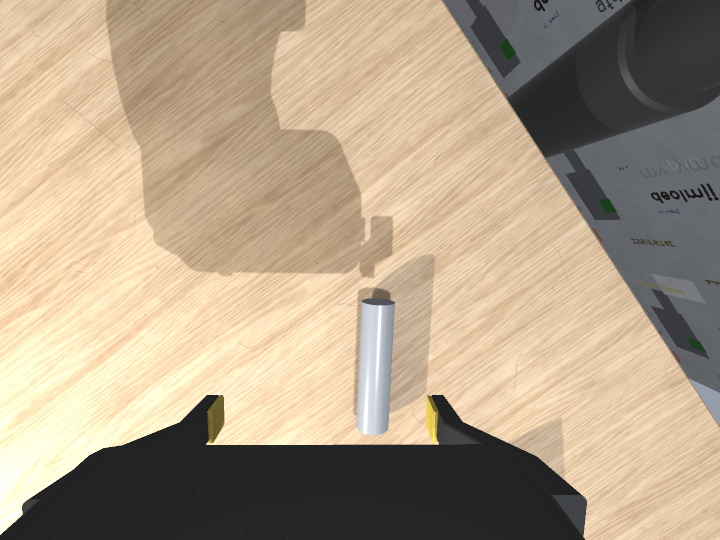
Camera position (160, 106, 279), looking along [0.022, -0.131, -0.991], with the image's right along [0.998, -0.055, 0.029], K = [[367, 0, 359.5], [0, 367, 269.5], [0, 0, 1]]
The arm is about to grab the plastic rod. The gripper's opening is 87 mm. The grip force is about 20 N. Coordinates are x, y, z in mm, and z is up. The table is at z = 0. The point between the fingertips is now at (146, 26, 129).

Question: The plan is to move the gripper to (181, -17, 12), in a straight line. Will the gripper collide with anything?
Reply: No

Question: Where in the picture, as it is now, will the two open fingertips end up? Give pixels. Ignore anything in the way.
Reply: (328, 382) and (441, 382)
